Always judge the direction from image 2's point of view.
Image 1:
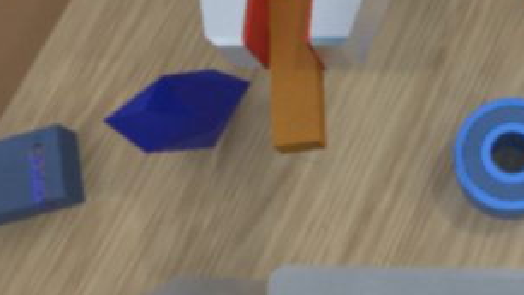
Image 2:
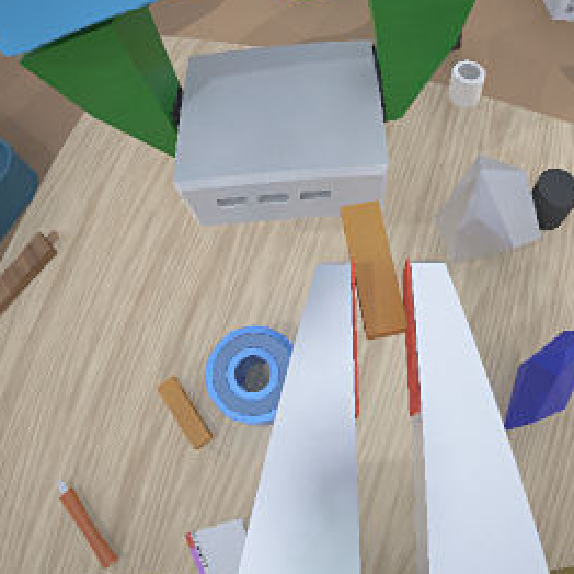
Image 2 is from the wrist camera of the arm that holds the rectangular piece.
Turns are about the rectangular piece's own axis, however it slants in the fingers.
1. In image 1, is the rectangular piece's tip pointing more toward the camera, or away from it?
toward
